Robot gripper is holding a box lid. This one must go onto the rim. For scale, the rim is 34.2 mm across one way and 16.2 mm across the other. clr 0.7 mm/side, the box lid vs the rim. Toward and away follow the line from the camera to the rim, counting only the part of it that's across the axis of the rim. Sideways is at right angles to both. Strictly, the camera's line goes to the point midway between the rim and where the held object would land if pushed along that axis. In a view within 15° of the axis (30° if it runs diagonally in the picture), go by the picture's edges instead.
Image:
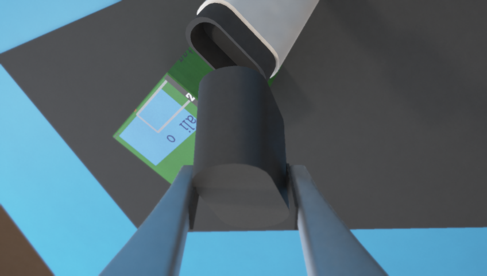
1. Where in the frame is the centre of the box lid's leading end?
(243, 107)

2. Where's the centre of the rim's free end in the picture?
(225, 57)

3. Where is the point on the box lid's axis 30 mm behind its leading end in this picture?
(243, 188)

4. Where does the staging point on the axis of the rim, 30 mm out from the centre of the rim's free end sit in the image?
(187, 109)

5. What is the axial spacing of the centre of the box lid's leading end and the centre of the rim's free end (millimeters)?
16.7 mm

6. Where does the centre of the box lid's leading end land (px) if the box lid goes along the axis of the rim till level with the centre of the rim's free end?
(260, 78)

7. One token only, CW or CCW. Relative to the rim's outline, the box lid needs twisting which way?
CCW

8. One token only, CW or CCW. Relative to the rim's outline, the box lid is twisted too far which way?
CW

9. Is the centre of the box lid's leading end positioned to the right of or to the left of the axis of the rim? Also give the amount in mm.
right, 14.2 mm

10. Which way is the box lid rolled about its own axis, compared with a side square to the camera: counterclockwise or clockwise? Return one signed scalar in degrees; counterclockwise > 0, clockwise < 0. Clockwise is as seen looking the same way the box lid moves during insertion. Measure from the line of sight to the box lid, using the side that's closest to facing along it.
18.2

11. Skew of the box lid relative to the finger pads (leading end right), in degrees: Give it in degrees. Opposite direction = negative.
0.0

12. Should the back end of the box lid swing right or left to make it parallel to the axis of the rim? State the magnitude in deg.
left, 24.4 degrees

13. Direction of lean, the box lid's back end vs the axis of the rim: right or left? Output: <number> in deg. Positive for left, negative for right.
-24.4

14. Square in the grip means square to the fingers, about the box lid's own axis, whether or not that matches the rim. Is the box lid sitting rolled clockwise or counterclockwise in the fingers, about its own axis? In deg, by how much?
counterclockwise, 18.2 degrees
